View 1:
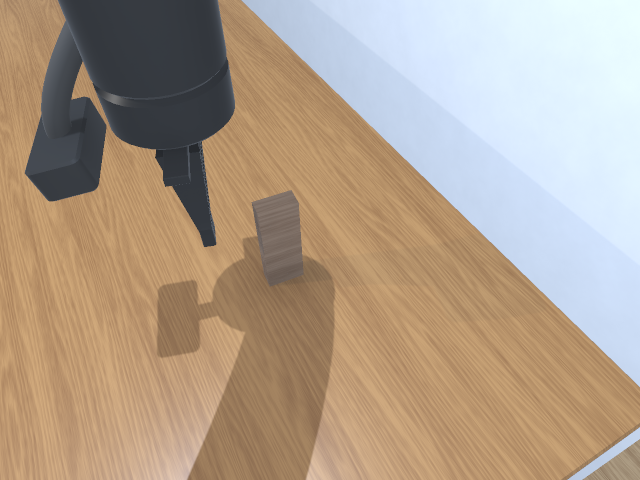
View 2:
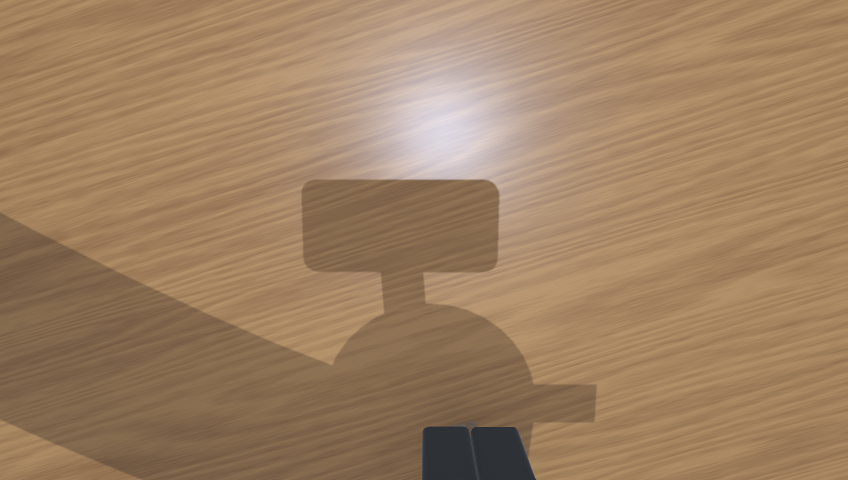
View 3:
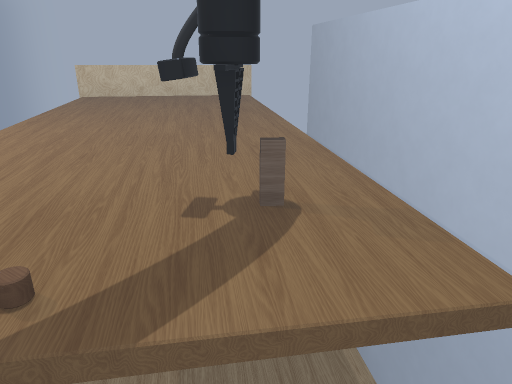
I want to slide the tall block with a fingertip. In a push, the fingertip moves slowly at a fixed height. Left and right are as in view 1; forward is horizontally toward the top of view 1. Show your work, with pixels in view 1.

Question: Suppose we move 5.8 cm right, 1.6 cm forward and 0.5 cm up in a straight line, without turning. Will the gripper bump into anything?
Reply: Path of the gripper's tip: (209, 236) to (284, 216)
Height above the table: 7.3 cm to 7.7 cm
After 3.2 cm, a finger hits the tall block at (252, 202).
Answer: Yes.
